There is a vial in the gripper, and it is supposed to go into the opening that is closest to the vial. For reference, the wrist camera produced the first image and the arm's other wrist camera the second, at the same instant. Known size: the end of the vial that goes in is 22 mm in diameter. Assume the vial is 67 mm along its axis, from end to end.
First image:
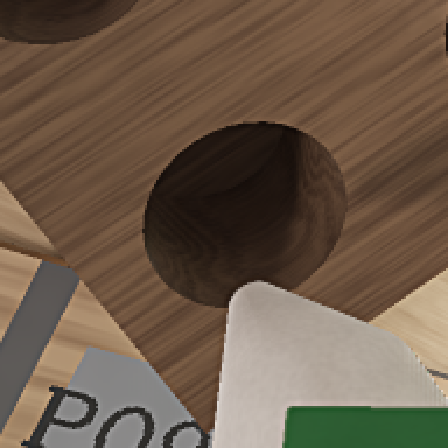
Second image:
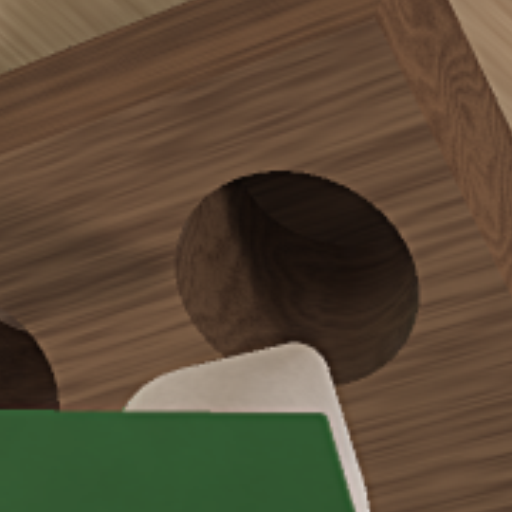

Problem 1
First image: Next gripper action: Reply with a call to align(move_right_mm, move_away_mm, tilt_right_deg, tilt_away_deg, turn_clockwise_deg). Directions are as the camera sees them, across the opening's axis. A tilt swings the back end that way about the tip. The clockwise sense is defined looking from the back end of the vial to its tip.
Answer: align(3.4, -0.1, -4, -6, 0)
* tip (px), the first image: (252, 302)
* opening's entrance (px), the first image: (247, 217)
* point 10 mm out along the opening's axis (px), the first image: (267, 258)
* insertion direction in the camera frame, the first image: [-0.33, -0.31, 0.89]
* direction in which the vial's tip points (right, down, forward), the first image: [-0.43, -0.36, 0.83]
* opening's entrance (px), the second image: (294, 281)
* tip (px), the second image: (299, 370)
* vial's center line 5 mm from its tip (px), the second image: (285, 398)
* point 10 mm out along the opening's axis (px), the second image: (277, 336)
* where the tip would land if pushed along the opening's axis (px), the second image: (326, 276)
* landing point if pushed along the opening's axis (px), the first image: (221, 229)
